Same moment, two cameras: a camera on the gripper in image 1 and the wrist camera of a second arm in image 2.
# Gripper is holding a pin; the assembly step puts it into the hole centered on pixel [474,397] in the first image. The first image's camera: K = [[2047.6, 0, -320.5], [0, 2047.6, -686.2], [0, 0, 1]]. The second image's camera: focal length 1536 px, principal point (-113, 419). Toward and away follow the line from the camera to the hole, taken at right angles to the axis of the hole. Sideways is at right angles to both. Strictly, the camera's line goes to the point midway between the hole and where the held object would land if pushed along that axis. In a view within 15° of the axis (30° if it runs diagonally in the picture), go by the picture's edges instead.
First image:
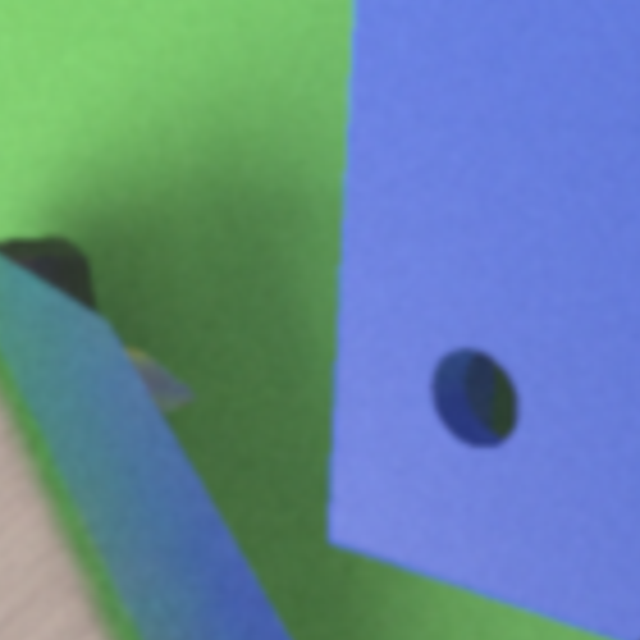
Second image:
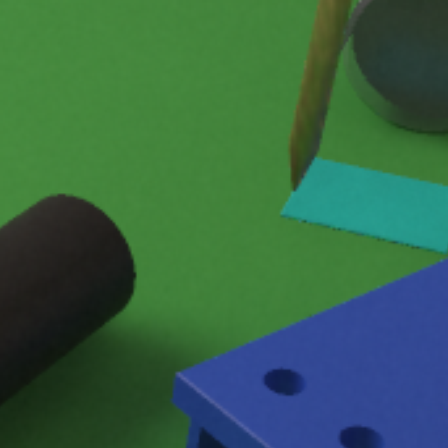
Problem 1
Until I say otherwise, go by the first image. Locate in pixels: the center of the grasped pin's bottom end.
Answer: (190, 396)
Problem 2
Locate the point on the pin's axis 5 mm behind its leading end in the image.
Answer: (153, 391)
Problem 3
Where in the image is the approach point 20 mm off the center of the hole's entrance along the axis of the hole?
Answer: (372, 415)
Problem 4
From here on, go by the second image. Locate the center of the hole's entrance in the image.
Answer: (284, 381)
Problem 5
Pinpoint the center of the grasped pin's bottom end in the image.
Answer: (294, 189)
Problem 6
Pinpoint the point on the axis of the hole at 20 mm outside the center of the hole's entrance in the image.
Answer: (302, 292)
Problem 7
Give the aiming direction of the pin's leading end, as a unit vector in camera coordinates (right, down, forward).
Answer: [-0.05, 0.84, 0.55]
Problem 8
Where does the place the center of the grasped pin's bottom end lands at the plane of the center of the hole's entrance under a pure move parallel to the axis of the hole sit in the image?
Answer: (262, 361)
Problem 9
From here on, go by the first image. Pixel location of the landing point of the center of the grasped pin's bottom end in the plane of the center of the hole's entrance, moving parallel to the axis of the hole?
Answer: (399, 366)
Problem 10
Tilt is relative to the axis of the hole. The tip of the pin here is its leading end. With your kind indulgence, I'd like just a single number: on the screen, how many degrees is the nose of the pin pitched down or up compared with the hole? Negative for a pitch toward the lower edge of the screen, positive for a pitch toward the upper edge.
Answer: -8°
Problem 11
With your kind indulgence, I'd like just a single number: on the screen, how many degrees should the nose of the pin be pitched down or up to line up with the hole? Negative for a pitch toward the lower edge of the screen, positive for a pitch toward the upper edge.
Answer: +8°
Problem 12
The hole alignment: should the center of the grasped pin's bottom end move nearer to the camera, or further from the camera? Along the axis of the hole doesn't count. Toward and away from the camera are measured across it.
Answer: Nearer
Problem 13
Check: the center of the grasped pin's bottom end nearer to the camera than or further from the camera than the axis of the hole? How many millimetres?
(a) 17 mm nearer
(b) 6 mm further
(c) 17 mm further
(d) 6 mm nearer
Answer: b
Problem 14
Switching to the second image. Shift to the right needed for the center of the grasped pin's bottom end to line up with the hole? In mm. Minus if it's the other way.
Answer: +5
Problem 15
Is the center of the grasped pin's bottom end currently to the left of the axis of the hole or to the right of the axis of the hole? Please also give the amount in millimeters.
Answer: Left, 5 mm
